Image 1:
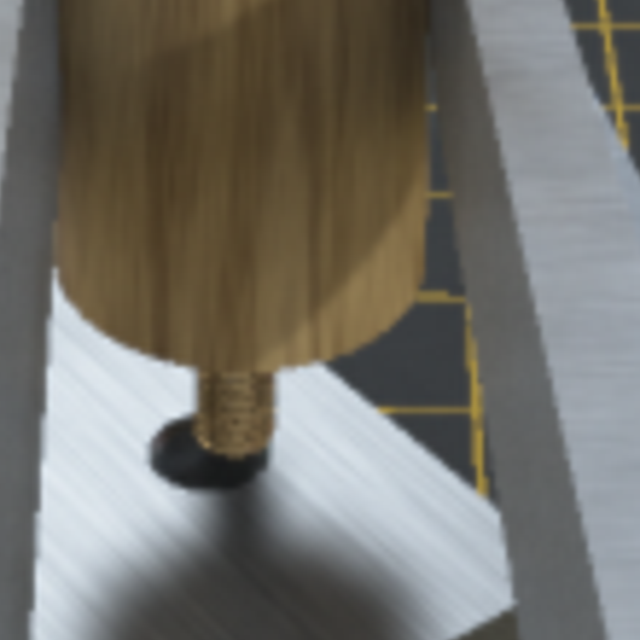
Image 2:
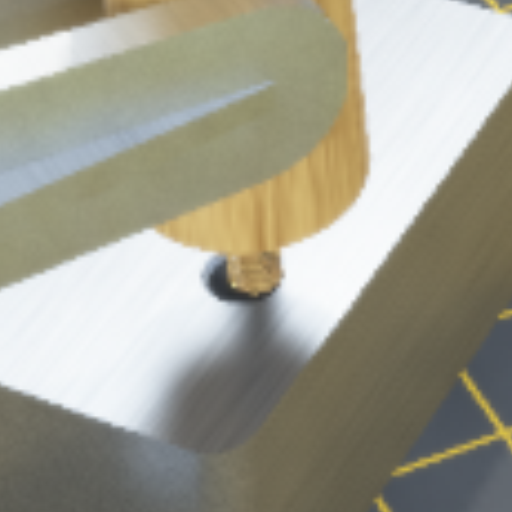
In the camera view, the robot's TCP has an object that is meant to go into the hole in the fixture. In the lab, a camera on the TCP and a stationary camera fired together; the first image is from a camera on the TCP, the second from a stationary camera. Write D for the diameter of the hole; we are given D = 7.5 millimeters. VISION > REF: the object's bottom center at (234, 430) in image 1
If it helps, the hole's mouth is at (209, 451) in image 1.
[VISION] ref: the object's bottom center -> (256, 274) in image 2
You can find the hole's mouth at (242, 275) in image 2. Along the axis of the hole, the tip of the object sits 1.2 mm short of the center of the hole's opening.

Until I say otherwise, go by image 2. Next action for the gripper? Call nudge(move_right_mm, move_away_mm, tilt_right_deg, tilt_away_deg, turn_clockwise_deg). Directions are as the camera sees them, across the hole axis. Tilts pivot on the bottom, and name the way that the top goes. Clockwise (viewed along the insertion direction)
nudge(-1.4, 1.4, 1, 3, 0)
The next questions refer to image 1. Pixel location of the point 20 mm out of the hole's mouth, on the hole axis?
(201, 219)
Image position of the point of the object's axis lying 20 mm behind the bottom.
(239, 204)
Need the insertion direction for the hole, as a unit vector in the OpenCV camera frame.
[0.03, 0.90, 0.44]
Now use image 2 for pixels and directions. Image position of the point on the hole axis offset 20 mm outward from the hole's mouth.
(231, 130)
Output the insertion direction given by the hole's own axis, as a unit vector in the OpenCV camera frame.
[0.04, 0.74, 0.67]
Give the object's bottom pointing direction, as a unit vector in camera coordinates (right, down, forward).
[0.06, 0.70, 0.71]
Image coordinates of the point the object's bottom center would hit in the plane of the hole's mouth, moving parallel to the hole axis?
(256, 283)
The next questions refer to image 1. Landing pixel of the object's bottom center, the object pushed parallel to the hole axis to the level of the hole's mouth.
(235, 443)
